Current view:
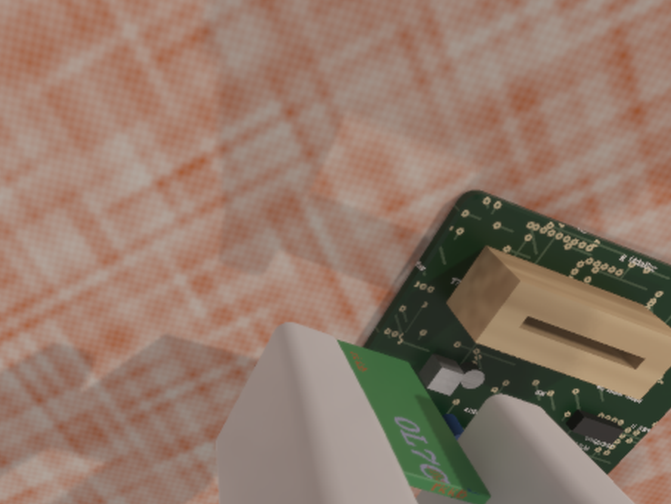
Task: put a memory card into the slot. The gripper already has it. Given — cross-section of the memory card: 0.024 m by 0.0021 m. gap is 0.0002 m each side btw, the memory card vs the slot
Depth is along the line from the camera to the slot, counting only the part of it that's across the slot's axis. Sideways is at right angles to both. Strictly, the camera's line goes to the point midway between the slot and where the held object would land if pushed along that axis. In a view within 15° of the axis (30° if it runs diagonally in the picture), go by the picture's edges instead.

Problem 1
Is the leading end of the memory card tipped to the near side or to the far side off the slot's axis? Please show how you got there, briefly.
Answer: Leading end at [344, 346]
30 mm back along its center line: [407, 470]
If it were straight, that would be at [399, 468]
The difference has a component of 6.4 px to the far side
At about 5.66 px/mm, that's 6.4 / 5.66 = 1.1 mm
Its back end leans asin(1.1 / 30) = 2° that way, so its leading end points to the near side
So: near side
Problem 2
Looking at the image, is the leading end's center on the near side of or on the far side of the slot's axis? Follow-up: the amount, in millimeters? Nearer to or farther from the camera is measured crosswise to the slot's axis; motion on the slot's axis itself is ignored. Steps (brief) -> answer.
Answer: Leading end at [344, 346], slot at [582, 343]
Gap along the axis ≈ 2.4 mm
Pushed straight in, it lands at [340, 339]
Its miss has a component of 125.5 px to the near side
Scale that way ≈ 4.6 px/mm
Offset = 125.5 / 4.6 = 27.3 mm
So: near side, 27.3 mm
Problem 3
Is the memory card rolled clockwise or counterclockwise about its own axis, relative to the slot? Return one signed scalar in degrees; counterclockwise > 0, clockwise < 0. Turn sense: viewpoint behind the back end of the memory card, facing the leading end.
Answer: 0
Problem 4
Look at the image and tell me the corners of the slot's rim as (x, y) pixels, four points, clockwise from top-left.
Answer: [527, 315], [645, 358], [635, 369], [518, 327]
